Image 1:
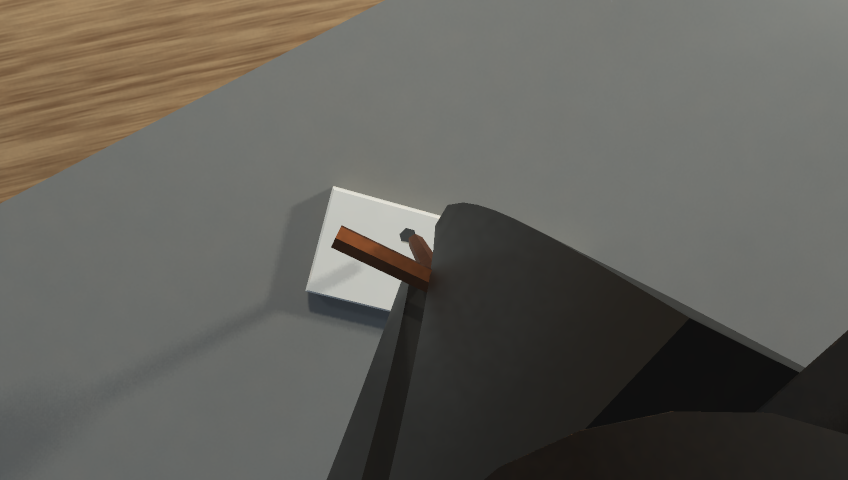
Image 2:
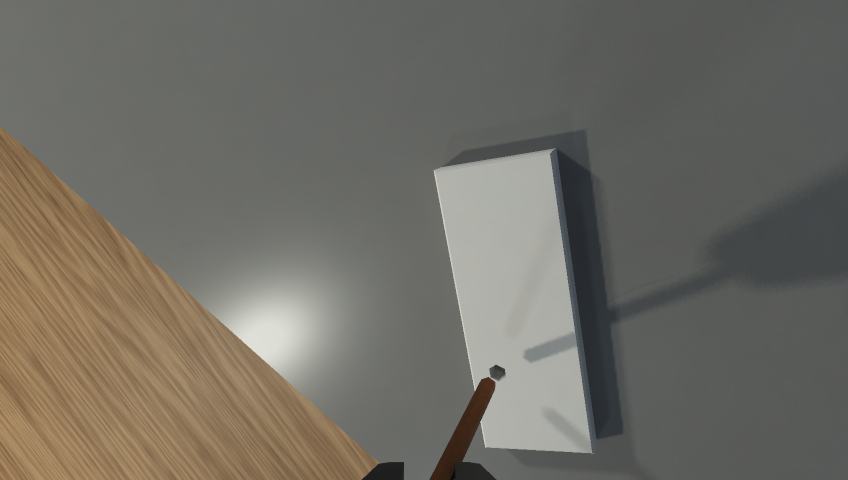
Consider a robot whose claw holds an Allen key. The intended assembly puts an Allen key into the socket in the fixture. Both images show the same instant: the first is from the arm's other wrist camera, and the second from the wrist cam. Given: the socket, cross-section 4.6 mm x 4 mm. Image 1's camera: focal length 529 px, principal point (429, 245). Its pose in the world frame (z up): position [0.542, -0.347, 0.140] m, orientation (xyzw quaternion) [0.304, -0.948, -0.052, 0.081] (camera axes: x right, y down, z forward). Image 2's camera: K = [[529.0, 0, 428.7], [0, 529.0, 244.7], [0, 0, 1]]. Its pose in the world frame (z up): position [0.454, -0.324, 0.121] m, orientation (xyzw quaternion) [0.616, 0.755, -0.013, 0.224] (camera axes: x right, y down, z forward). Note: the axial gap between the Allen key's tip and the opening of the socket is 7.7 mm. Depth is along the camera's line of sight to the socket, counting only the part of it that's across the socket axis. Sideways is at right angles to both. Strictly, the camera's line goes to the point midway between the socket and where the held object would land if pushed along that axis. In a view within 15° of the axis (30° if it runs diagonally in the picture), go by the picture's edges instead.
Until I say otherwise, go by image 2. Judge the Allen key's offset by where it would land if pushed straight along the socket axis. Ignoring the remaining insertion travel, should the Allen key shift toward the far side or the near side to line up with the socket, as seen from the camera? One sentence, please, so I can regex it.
It should shift toward the far side.

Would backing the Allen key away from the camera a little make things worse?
No

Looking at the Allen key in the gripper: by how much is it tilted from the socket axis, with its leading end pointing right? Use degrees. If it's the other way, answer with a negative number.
-1

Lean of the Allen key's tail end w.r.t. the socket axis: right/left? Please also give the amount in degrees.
right, 1°

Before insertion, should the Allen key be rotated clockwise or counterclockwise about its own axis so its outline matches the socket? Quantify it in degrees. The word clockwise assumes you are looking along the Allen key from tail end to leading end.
counterclockwise, 11°

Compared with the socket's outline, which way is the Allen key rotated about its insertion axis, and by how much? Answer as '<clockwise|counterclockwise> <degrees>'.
clockwise 11

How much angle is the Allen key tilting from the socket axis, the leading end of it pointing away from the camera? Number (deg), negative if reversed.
-1
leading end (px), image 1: (415, 241)
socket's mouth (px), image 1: (407, 236)
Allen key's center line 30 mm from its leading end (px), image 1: (427, 263)
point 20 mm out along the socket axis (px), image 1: (415, 248)
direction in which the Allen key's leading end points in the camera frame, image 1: [-0.10, -0.14, 0.98]
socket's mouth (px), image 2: (497, 373)
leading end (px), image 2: (488, 383)
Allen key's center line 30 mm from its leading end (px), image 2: (447, 468)
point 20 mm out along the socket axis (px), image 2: (475, 417)
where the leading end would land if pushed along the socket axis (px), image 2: (496, 368)
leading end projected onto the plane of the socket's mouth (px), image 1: (412, 237)
